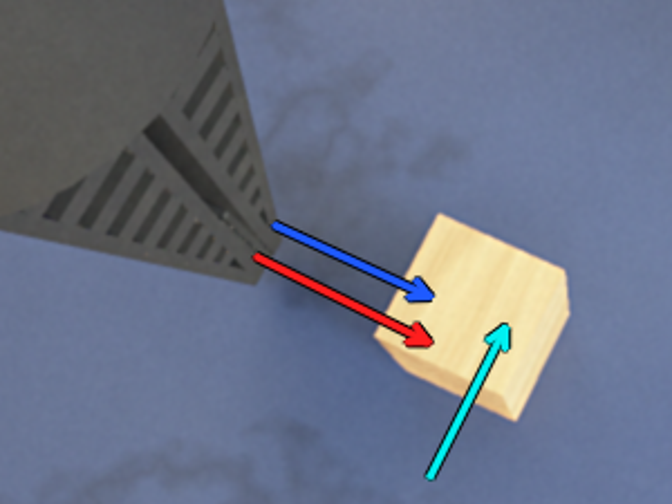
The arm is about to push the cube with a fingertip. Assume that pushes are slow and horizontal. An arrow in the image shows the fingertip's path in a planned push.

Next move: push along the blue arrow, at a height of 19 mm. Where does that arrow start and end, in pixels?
From (275, 225) to (429, 296)

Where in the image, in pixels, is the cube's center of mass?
(479, 324)

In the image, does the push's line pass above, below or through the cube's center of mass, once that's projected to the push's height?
Through it

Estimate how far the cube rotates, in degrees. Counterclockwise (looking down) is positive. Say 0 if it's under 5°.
0
